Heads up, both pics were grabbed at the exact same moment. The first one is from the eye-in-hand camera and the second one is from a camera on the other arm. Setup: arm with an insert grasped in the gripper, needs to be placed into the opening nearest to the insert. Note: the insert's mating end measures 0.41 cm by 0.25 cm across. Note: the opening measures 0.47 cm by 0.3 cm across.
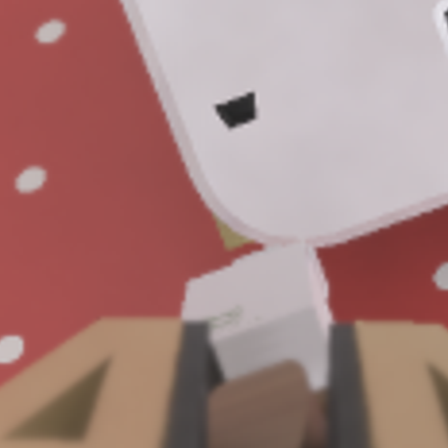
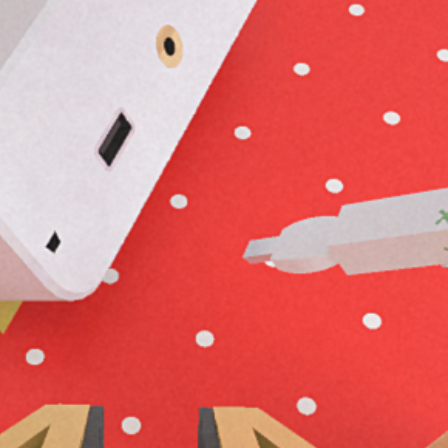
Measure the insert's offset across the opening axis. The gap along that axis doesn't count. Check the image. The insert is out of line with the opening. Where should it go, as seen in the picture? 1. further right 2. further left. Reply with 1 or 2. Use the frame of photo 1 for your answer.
2
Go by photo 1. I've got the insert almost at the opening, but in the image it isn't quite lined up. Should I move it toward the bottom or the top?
top
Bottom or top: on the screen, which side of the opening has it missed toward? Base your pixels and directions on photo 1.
bottom
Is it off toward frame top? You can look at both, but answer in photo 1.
No
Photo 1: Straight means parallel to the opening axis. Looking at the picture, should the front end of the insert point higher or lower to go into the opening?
higher
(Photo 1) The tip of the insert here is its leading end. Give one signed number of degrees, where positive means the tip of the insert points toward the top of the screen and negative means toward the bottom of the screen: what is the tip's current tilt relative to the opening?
-5
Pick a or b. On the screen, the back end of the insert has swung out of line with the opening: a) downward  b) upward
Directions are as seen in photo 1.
b
